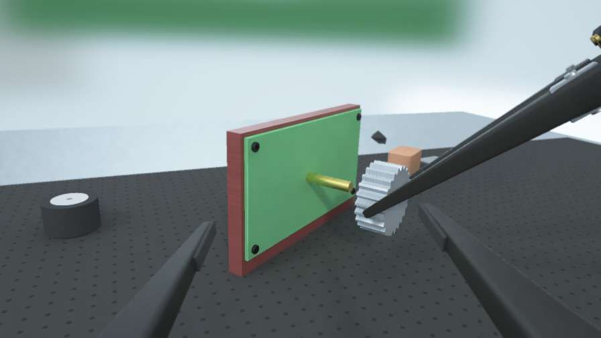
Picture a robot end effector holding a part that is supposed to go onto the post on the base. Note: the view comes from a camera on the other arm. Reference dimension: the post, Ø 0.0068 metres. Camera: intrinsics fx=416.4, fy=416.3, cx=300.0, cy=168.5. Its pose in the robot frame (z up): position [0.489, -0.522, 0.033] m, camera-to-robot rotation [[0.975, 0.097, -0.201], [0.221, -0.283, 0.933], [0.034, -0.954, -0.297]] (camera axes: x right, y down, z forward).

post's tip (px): [350, 187]
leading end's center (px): [370, 194]
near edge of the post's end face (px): [348, 186]
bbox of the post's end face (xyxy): [348, 181, 353, 192]
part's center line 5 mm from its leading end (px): [378, 196]
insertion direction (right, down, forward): [-0.83, -0.19, 0.52]
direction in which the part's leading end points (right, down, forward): [-0.83, -0.19, 0.52]
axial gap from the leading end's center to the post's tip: 13.2 mm
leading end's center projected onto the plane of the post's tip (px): [350, 189]
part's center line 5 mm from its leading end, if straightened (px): [378, 196]

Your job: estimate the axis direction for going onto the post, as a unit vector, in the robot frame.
[-0.93, 0.36, 0.00]

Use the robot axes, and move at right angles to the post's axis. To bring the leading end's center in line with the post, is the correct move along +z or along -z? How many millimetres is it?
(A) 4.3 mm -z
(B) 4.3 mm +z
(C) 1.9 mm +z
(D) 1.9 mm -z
C

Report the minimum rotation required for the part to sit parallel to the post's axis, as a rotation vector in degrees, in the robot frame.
[0, 0, 0]
